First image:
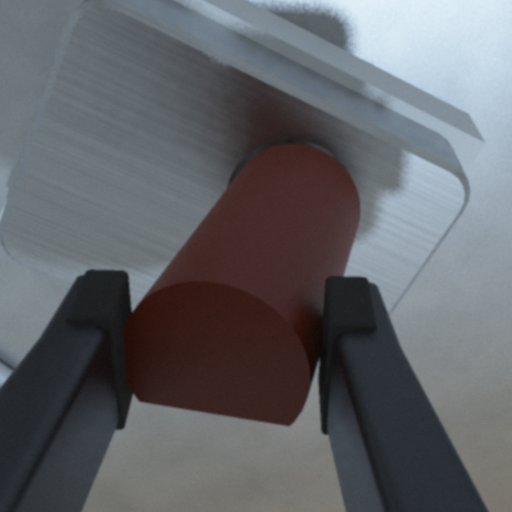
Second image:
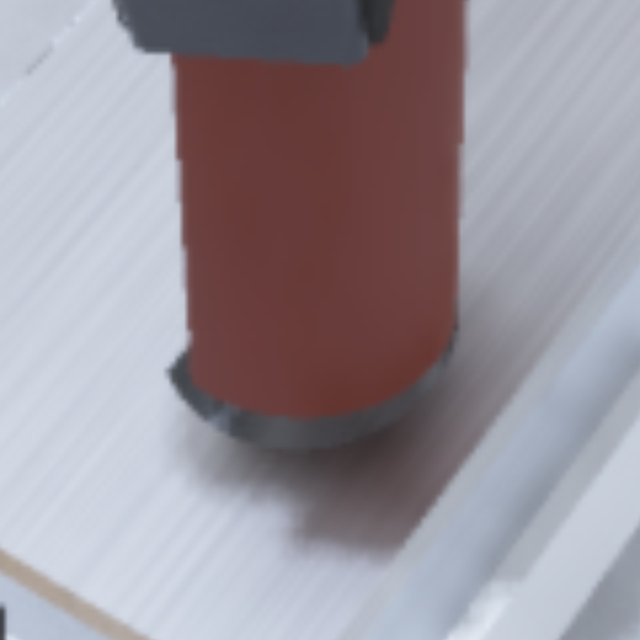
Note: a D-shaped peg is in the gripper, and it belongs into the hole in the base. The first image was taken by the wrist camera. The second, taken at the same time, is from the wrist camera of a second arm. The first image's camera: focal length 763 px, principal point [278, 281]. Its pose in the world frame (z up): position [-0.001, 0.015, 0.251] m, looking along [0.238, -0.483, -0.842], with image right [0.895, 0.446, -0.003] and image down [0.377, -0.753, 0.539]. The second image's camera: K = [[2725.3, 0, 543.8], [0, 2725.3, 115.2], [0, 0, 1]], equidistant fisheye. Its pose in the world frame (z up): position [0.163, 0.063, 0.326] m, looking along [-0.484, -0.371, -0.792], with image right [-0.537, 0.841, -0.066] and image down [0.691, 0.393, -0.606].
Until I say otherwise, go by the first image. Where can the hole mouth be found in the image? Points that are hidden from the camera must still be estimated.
[290, 200]

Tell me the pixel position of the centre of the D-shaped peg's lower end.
[295, 207]

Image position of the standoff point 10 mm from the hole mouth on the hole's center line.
[290, 218]

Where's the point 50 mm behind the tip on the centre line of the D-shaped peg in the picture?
[250, 295]

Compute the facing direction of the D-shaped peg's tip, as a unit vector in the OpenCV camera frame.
[0.20, -0.45, 0.87]

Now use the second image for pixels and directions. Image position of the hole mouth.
[308, 319]

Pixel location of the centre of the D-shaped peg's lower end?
[304, 304]

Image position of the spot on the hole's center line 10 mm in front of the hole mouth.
[296, 270]

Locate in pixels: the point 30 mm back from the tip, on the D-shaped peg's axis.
[300, 106]

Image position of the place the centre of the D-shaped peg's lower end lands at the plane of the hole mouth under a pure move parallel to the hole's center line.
[310, 328]

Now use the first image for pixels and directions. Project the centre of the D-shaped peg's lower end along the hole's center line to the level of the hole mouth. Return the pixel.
[295, 199]

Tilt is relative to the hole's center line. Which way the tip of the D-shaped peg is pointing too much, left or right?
It points too much to the right.

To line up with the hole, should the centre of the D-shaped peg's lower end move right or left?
Left

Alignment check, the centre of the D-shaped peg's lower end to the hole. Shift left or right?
Left

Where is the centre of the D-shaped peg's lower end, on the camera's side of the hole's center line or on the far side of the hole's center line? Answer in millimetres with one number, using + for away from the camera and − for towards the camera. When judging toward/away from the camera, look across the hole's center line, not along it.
-0.4

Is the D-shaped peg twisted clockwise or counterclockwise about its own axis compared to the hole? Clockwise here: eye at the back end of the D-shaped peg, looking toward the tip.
Counterclockwise

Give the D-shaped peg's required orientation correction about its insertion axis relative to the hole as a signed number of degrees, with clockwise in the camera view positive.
25°

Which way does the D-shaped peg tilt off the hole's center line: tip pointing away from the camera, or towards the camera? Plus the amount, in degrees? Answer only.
Away, 6°

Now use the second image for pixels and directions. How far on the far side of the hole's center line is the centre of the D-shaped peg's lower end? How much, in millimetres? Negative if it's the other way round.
-1.3
